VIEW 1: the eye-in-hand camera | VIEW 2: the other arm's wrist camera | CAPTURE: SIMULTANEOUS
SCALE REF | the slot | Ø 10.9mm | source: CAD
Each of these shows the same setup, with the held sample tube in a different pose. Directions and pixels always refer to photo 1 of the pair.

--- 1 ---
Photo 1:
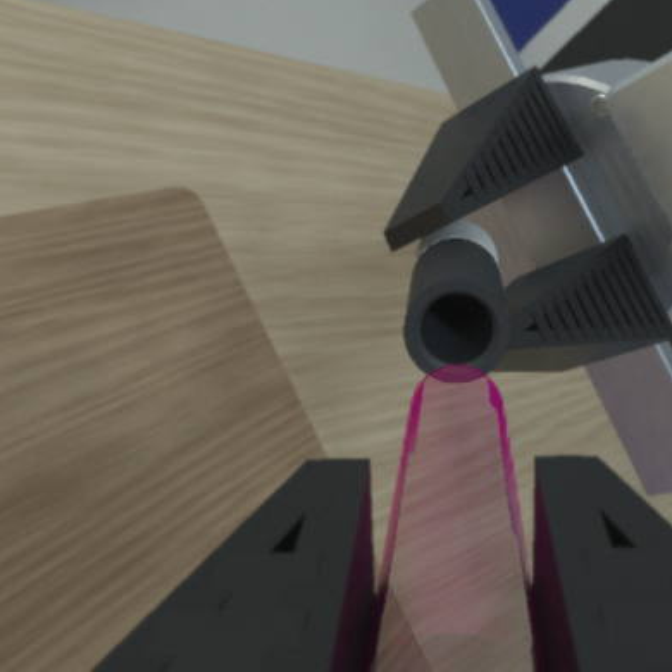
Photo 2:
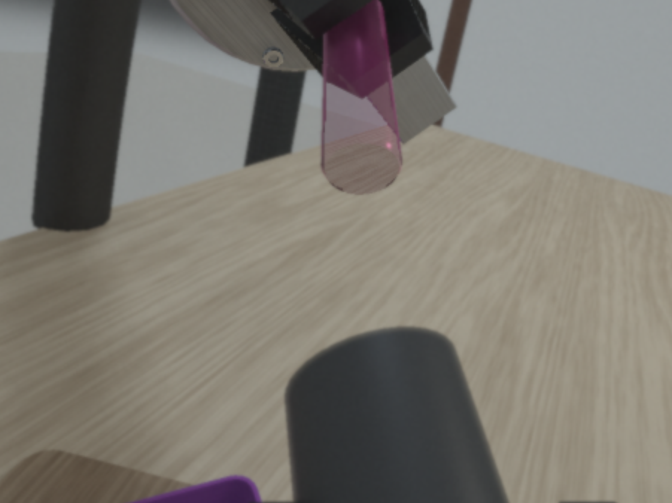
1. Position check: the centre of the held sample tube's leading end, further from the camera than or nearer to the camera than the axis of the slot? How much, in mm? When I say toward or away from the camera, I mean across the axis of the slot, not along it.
4.4 mm nearer
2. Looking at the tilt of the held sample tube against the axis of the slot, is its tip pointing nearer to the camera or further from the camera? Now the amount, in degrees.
10° further
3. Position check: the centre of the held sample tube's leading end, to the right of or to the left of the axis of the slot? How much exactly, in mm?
0.1 mm left
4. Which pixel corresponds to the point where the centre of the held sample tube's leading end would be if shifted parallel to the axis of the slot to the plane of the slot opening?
(456, 302)
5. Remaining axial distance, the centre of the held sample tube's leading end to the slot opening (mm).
25.9 mm

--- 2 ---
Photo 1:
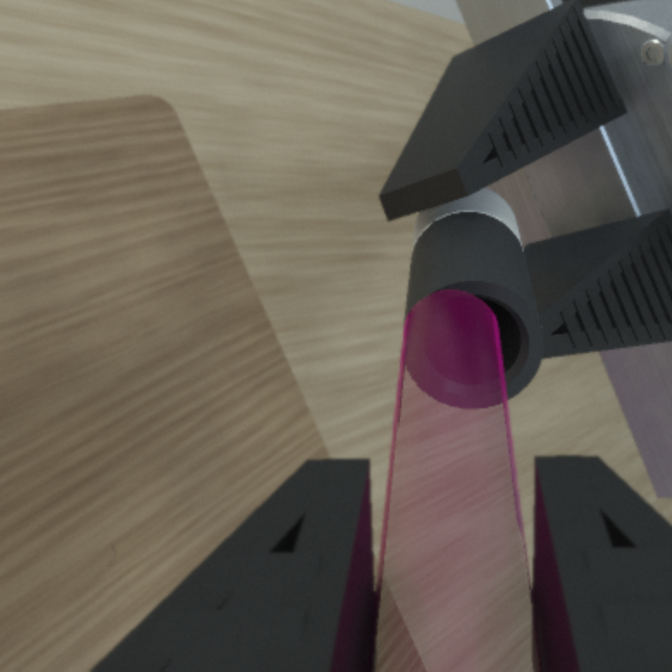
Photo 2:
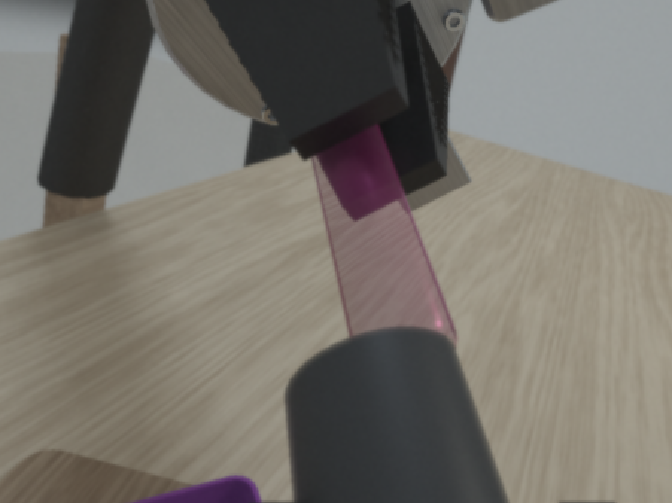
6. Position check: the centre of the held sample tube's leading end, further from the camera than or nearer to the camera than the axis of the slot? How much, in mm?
3.1 mm nearer
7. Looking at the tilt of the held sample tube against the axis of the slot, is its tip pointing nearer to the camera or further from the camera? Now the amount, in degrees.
1° nearer
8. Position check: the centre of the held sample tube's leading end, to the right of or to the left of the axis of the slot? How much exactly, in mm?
2.3 mm left
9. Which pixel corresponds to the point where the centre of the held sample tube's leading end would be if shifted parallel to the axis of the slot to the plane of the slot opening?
(450, 321)
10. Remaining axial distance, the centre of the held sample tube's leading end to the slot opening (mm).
1.3 mm

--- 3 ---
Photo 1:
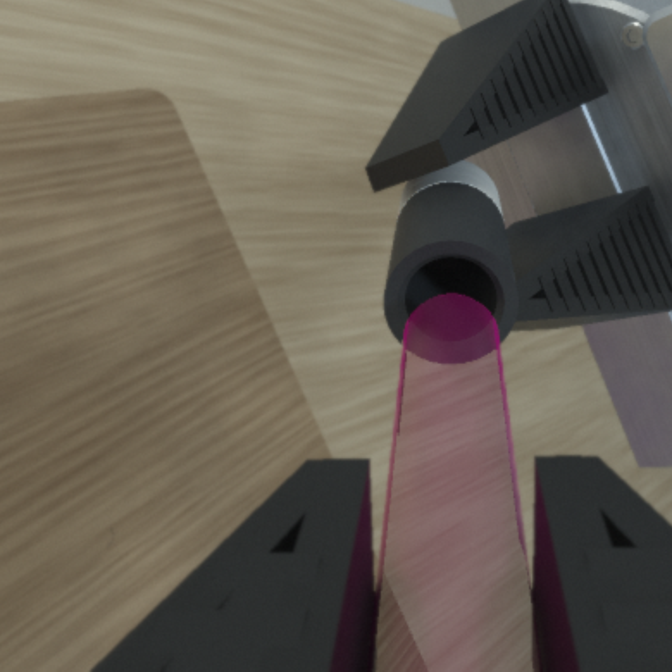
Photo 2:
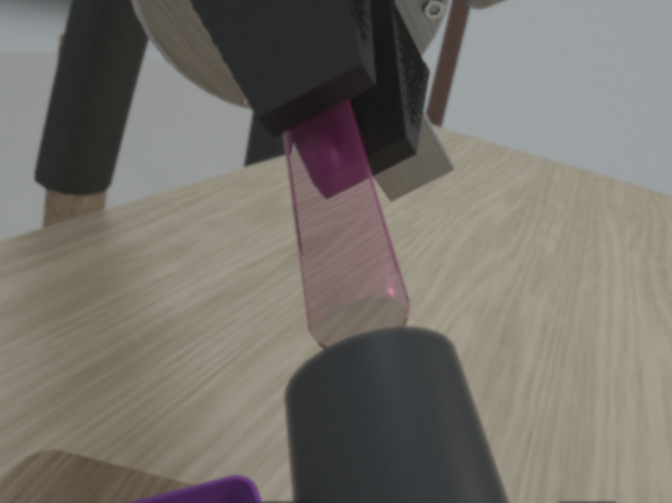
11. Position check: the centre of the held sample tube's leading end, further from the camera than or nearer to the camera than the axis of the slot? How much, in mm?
0.0 mm
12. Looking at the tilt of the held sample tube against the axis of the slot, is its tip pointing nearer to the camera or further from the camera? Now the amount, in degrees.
0°
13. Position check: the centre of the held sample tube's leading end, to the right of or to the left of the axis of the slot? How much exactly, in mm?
0.0 mm
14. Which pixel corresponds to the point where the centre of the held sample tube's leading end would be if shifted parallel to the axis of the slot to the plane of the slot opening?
(450, 303)
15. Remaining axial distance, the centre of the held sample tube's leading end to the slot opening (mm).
5.6 mm

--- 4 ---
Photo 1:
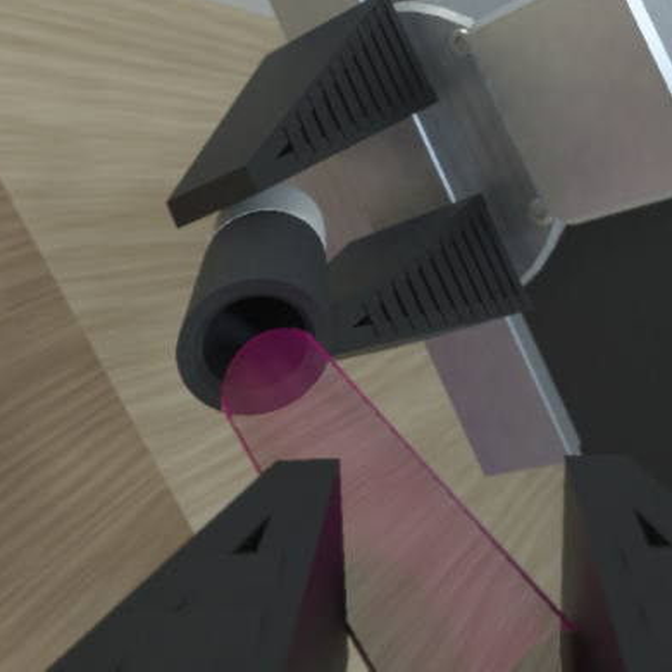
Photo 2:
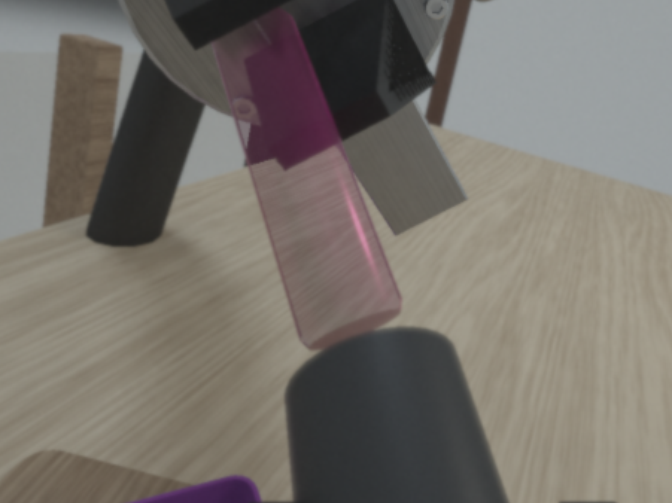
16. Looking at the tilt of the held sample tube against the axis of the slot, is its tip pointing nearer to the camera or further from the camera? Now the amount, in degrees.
5° further
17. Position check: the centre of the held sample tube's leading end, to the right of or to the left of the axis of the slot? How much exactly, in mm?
1.7 mm right
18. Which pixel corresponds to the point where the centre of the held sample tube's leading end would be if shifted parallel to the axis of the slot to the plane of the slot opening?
(272, 346)
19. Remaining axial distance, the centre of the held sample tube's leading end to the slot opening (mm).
4.5 mm

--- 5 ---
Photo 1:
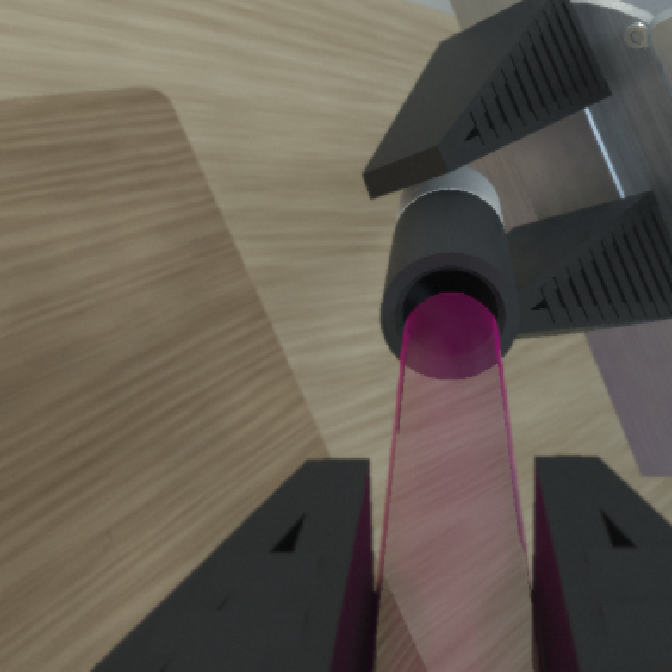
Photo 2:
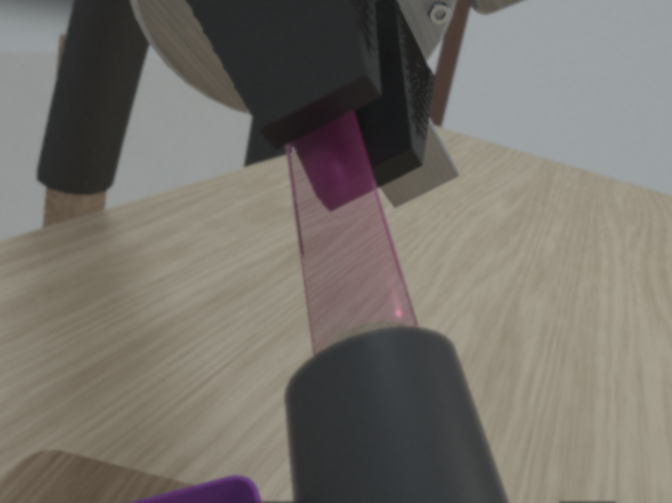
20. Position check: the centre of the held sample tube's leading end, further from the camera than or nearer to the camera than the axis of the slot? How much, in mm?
0.2 mm nearer
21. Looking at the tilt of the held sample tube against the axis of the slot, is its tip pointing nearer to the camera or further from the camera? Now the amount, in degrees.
0°
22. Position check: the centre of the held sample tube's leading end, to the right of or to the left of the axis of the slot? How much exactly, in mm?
0.1 mm right
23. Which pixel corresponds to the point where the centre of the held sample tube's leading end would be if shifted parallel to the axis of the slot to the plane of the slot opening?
(450, 316)
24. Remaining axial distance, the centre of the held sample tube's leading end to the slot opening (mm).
2.8 mm

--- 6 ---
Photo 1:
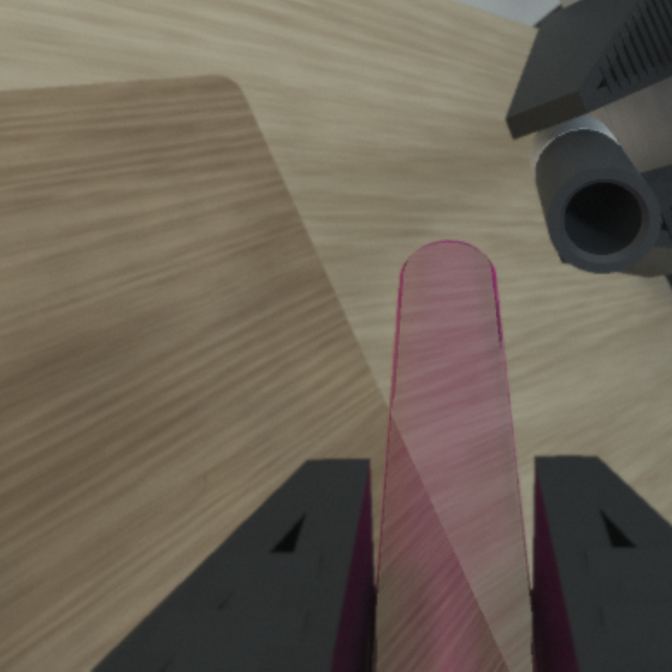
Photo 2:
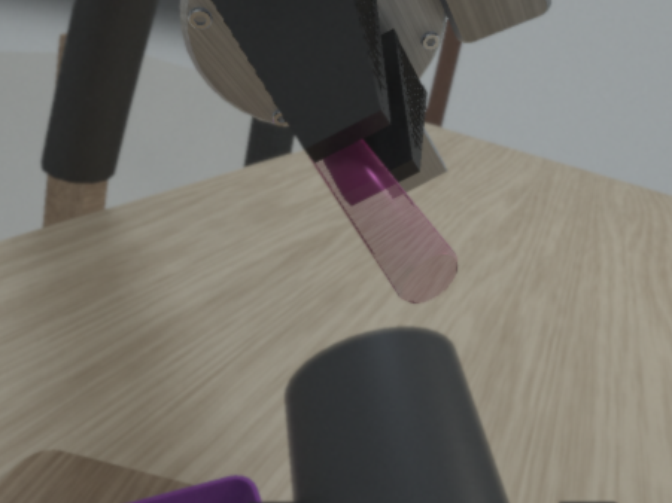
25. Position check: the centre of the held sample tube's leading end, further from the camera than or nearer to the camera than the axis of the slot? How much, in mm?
8.3 mm nearer
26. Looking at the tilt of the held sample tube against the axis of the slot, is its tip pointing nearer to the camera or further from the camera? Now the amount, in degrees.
14° nearer
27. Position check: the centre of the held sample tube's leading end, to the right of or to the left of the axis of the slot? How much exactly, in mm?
19.6 mm left
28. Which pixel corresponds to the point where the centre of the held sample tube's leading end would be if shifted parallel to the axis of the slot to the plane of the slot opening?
(453, 193)
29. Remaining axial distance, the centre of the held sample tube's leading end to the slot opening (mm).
21.7 mm
